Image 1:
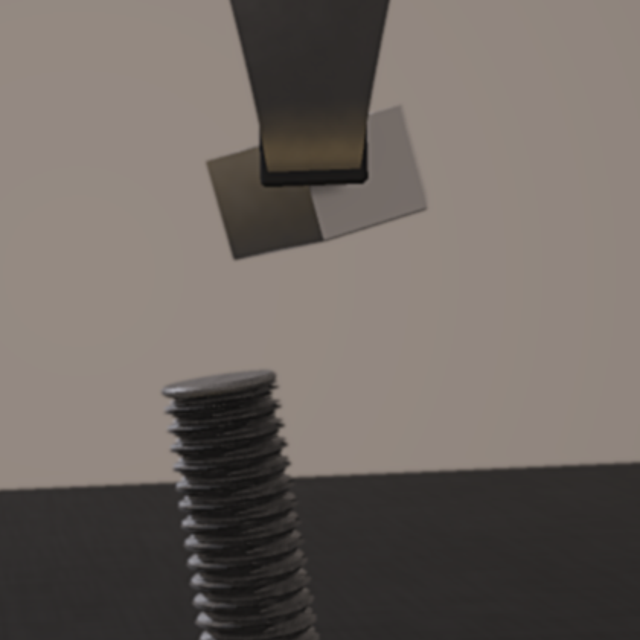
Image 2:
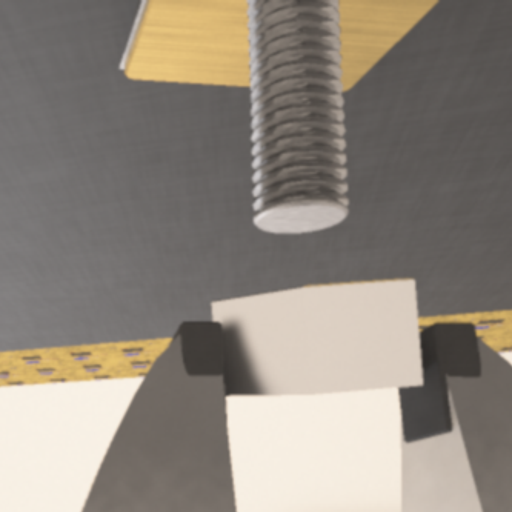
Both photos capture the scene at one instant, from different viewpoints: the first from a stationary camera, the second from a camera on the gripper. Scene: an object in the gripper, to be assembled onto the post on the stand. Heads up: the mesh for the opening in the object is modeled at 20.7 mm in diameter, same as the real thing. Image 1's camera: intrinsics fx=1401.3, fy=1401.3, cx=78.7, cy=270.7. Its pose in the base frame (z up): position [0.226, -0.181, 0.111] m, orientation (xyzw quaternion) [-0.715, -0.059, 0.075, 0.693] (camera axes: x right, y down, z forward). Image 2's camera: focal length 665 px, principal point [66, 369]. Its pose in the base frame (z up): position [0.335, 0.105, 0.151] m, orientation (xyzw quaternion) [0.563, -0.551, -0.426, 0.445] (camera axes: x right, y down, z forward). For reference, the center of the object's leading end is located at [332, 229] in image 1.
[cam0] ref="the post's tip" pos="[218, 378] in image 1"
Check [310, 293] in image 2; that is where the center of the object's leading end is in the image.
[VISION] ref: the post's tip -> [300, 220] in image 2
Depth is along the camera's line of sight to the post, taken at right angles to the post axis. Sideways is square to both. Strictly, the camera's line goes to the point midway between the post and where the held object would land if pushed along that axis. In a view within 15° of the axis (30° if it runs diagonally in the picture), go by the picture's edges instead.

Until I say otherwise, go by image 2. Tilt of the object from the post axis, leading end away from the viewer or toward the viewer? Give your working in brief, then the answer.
Leading end at [310, 293]
10 mm back along its center line: [314, 349]
If it were straight, that would be at [312, 348]
The difference has a component of 1.0 px away from the viewer
At about 0.74 px/mm, that's 1.0 / 0.74 = 1.4 mm
Its back end leans asin(1.4 / 10) = 8° that way, so its leading end points toward the viewer
Answer: Toward
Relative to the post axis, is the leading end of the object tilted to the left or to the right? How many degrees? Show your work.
Leading end at [310, 293]
10 mm back along its center line: [314, 349]
If it were straight, that would be at [312, 348]
The difference has a component of 2.4 px to the right
At about 5.94 px/mm, that's 2.4 / 5.94 = 0.4 mm
Its back end leans asin(0.4 / 10) = 2° that way, so its leading end points to the left
Answer: 2° left
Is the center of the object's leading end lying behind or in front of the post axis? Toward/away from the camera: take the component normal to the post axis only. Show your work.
Image 2: leading end at [310, 293], post at [300, 220]
Image 1: leading end at [332, 229], post at [218, 378]
Let g be the gap along the axis, d the offset away from image 2's camera, and s the offset to the right in image 2
s ≈ 1.4 mm
In image 2 it looks 13.1 mm out along the axis: 0.95 g + 0.31 d = 13.1
In image 1 it looks 22.8 mm across the axis (right is positive): -0.96 d + 0.27 s = 22.8
Solving: g = 21.4 mm, d = -23.4 mm
Answer: In front
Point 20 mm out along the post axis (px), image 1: [199, 259]
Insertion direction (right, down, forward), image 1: [0.15, 0.99, -0.01]
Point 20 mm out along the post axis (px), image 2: [303, 310]
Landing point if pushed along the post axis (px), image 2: [306, 179]
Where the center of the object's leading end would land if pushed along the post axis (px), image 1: [352, 356]
